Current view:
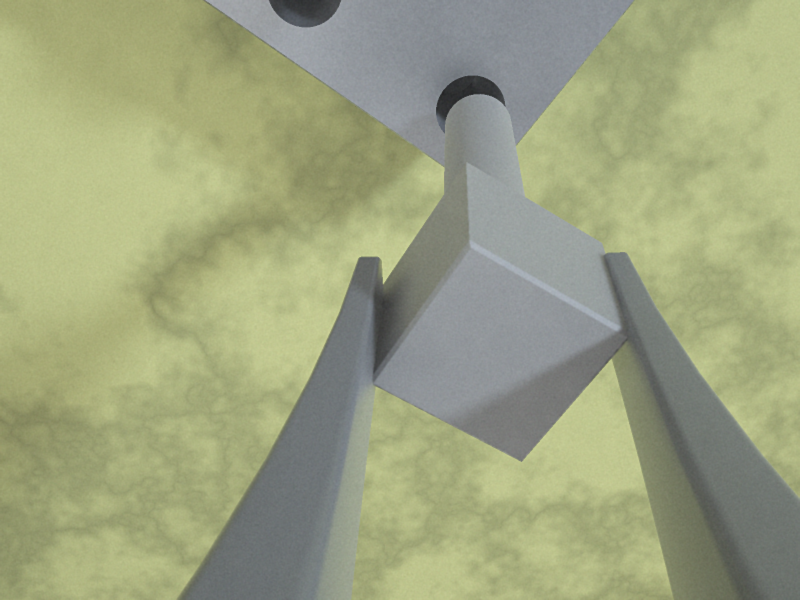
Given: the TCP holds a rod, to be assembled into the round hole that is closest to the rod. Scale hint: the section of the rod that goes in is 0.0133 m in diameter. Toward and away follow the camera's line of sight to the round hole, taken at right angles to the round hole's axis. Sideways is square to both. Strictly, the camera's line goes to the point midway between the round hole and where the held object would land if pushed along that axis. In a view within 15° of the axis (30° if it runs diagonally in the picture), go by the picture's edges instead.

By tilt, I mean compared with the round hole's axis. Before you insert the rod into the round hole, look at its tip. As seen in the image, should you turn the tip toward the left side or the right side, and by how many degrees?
The left side, 7 degrees
